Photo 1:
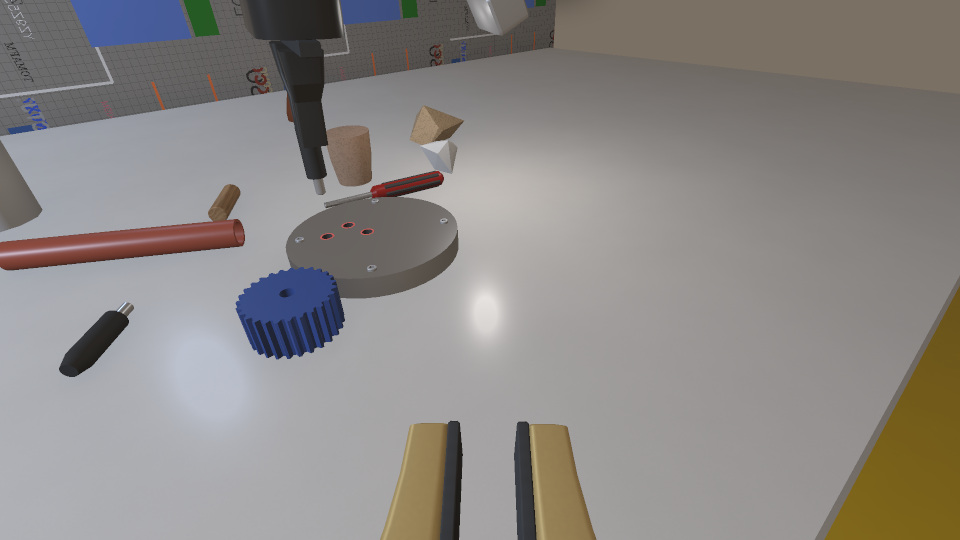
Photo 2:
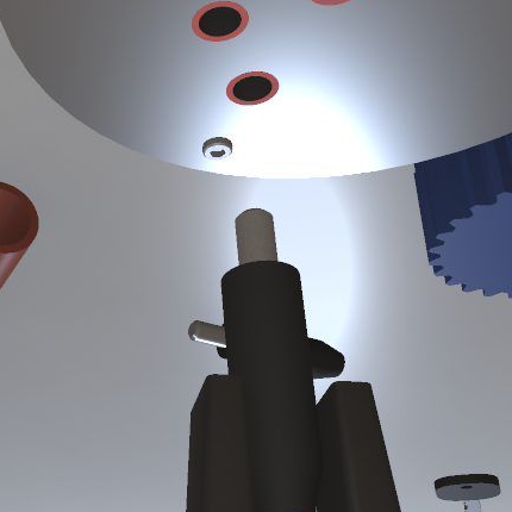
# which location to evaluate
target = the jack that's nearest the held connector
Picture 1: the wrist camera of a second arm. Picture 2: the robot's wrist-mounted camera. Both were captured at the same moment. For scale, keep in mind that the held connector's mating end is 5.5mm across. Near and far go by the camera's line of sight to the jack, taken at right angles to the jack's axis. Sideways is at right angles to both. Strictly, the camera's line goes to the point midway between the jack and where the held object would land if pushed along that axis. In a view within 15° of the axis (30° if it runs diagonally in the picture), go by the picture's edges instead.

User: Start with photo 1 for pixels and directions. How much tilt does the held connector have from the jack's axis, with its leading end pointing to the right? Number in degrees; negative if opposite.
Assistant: -0.2
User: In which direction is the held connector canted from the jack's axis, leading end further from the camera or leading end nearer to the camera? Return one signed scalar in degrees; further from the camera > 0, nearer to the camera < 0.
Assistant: +1.4
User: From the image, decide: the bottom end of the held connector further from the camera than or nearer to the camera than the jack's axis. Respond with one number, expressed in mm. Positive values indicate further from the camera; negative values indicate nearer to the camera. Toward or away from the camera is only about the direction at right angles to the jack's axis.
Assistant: +2.3
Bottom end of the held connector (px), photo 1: [321, 193]
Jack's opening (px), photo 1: [327, 236]
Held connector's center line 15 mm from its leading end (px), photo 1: [315, 169]
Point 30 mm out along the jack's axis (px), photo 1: [315, 190]
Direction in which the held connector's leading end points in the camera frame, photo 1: [0.02, 0.82, 0.57]
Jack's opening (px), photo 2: [252, 88]
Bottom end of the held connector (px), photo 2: [253, 215]
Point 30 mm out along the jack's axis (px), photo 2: [264, 245]
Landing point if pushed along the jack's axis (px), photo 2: [243, 77]
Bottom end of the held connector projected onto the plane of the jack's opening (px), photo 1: [330, 233]
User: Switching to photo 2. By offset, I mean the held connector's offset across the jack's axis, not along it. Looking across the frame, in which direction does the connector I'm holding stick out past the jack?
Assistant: To the left.
